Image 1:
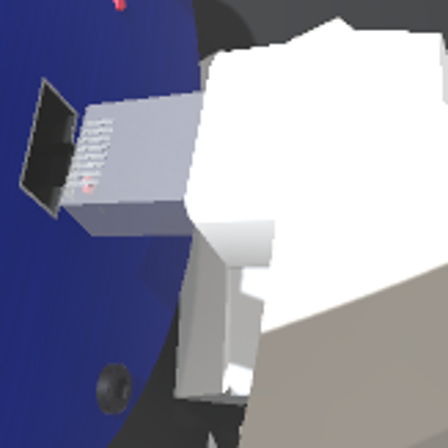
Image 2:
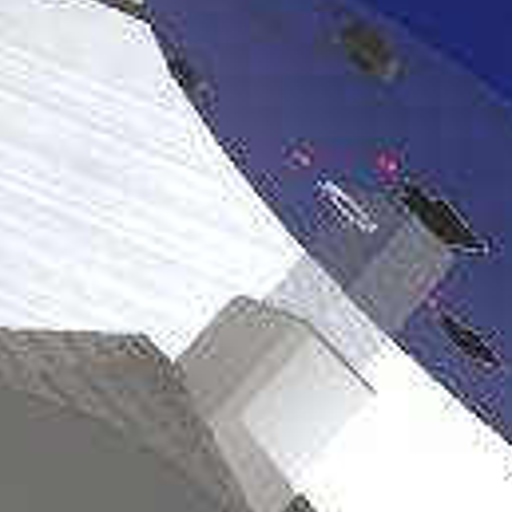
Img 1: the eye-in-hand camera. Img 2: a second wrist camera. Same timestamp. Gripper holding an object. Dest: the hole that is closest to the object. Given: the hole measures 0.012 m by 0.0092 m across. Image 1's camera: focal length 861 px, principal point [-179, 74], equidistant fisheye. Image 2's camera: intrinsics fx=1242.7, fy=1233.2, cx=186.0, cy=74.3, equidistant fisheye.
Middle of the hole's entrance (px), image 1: [50, 148]
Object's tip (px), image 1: [88, 170]
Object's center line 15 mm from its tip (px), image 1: [222, 161]
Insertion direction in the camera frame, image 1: [-0.69, 0.14, 0.71]
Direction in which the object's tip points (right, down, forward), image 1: [-0.65, 0.12, 0.75]
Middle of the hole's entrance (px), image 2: [439, 222]
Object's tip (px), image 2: [407, 229]
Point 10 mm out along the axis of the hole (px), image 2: [372, 292]
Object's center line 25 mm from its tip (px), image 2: [237, 420]
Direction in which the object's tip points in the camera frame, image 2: [0.67, -0.70, 0.25]
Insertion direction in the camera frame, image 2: [0.71, -0.67, 0.21]
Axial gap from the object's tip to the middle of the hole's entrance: 3 mm
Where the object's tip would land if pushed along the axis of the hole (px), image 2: [430, 204]
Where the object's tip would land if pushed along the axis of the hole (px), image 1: [59, 173]
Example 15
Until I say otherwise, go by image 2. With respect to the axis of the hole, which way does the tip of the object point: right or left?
Left
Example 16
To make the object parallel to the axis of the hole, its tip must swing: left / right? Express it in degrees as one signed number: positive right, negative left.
2.9
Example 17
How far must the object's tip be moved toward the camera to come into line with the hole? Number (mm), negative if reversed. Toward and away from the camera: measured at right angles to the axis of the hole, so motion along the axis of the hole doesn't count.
-2
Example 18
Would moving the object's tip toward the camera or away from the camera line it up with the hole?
Away
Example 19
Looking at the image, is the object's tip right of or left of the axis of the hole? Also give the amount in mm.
Left, 2 mm
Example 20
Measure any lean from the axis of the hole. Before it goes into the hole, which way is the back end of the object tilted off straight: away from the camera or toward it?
The back end is tilted 1.7° toward the camera.
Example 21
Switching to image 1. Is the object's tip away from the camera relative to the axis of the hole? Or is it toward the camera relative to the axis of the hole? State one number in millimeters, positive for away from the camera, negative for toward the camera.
1
